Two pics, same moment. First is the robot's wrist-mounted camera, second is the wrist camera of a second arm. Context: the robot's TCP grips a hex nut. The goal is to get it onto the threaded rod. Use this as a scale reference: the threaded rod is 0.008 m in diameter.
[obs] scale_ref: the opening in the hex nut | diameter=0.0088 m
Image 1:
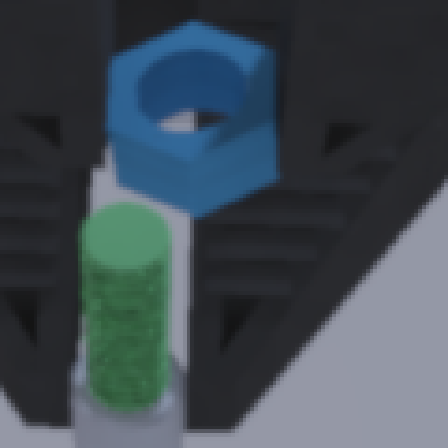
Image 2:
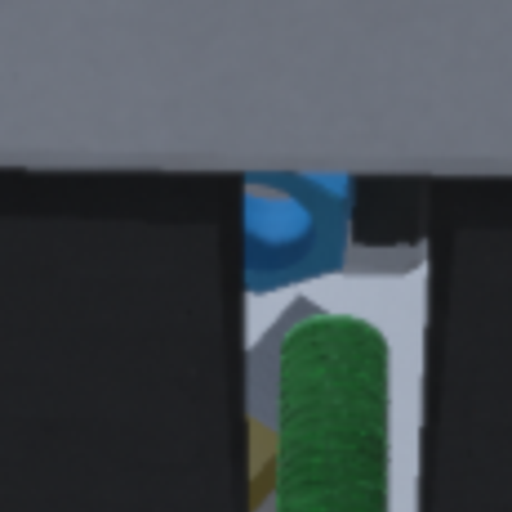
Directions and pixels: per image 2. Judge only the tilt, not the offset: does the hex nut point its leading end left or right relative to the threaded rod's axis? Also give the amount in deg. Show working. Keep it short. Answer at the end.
Leading end at [255, 228]
10 mm back along its center line: [273, 122]
If it were straight, that would be at [259, 125]
The difference has a component of 14.9 px right
At about 13.45 px/mm, that's 14.9 / 13.45 = 1.1 mm
Its tail end leans asin(1.1 / 10) = 6° that way, so its leading end points left
Answer: Left, 6 degrees
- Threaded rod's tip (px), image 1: [126, 235]
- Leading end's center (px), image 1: [198, 150]
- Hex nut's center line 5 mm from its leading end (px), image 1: [193, 105]
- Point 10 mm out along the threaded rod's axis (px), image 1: [125, 157]
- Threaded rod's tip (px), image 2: [335, 349]
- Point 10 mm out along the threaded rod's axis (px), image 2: [336, 240]
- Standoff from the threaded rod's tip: 10.6 mm
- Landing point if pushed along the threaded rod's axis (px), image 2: [251, 343]
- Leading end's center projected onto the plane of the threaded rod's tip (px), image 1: [195, 233]

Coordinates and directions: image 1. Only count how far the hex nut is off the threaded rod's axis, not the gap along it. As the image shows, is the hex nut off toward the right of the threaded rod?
Yes

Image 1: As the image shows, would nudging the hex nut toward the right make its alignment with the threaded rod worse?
Yes
